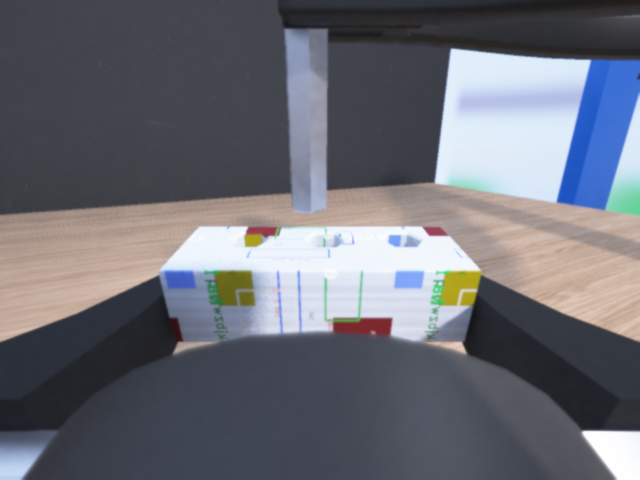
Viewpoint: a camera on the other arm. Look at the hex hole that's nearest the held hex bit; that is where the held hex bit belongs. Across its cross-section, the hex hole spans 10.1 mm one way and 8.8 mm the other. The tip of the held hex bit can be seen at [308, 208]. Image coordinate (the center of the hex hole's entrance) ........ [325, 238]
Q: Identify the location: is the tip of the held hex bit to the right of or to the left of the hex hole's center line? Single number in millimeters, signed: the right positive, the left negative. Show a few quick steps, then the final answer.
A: Tip at [308, 208], hex hole at [325, 238]
Gap along the axis ≈ 8.5 mm
Pushed straight in, it lands at [309, 238]
Its miss has a component of 16.6 px to the left
Scale that way ≈ 3.79 px/mm
Offset = 16.6 / 3.79 = 4.4 mm
Final answer: -4.4
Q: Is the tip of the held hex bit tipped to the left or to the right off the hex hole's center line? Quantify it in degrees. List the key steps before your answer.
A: Tip at [308, 208]
30 mm back along its center line: [306, 73]
If it were straight, that would be at [306, 73]
The difference has a component of 0.0 px to the left
At about 4.71 px/mm, that's 0.0 / 4.71 = 0.0 mm
Its tail end leans asin(0.0 / 30) = 0° that way
Final answer: 0°
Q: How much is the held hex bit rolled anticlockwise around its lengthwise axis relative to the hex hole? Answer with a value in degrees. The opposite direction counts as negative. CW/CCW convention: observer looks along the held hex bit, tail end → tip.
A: -20
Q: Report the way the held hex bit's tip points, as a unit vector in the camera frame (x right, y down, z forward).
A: [0.00, 0.91, 0.42]
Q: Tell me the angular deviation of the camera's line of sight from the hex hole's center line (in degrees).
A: 66°
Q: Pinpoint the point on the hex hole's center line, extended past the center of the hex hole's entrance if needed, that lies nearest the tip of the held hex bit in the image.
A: [325, 208]
